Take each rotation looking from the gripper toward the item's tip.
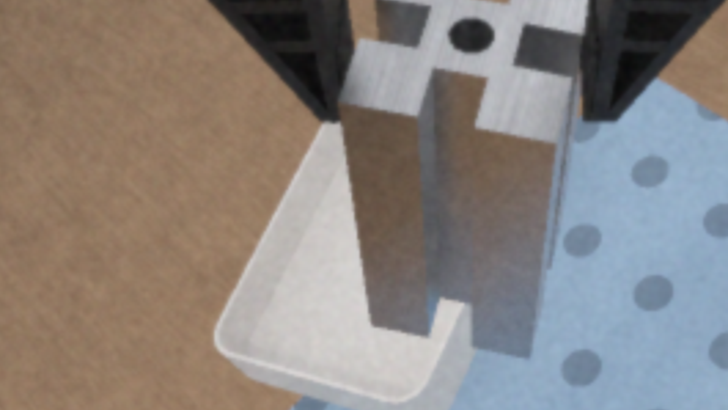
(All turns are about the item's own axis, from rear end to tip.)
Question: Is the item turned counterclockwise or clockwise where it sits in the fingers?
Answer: Clockwise
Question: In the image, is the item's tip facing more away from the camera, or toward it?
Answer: Away
